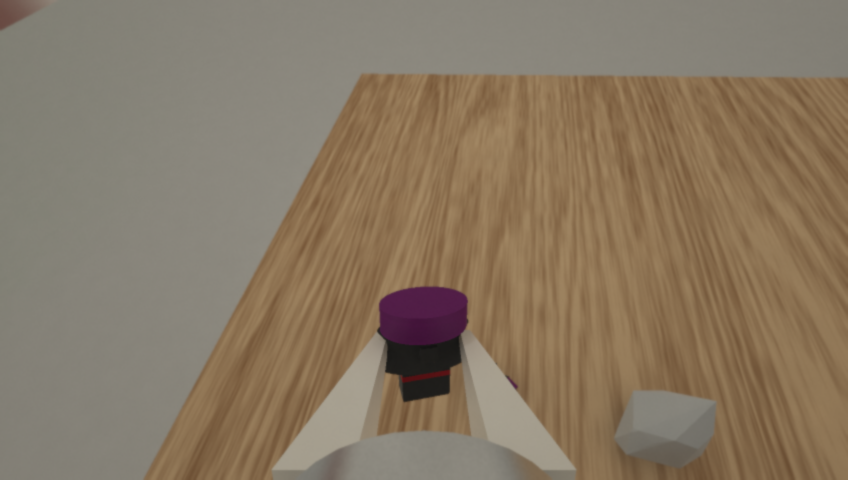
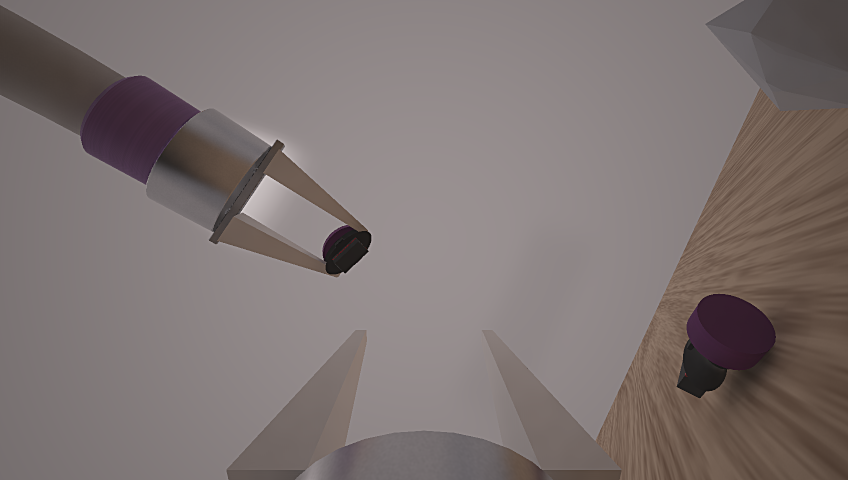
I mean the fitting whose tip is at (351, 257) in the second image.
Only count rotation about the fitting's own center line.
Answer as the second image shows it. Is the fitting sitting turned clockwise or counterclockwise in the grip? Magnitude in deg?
clockwise, 14°

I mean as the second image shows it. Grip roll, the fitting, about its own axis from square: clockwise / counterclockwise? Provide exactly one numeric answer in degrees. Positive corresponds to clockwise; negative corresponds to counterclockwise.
14

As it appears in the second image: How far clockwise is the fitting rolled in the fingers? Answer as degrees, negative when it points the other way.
14
